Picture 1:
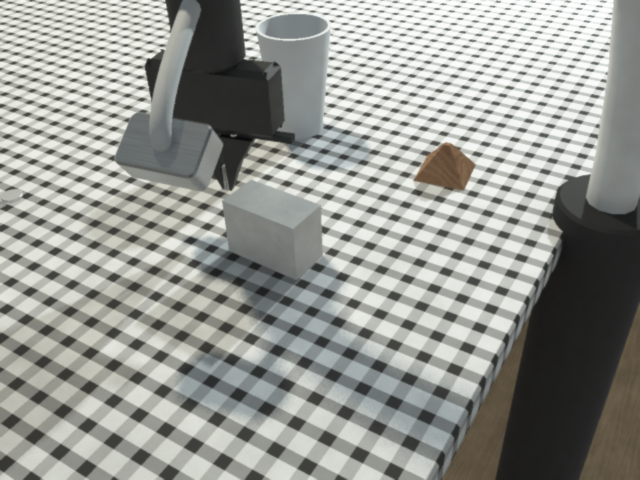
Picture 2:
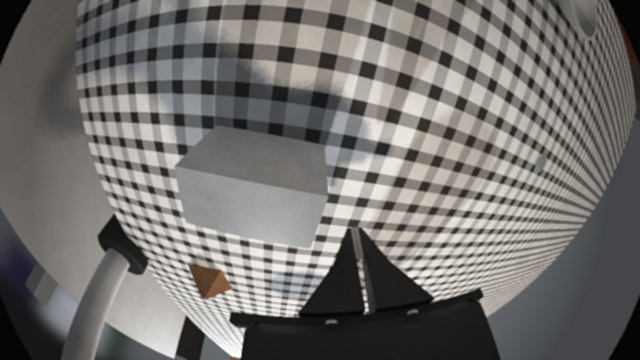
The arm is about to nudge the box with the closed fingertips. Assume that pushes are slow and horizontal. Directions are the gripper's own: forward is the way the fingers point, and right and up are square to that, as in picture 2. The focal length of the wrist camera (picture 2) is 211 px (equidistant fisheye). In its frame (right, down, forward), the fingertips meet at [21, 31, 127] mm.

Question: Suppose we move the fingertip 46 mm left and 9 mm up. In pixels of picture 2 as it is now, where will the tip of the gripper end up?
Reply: [276, 221]

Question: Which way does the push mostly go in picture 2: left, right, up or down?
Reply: left

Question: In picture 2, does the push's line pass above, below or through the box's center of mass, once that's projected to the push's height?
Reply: Below it

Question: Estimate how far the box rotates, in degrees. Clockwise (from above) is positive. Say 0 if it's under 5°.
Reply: 27
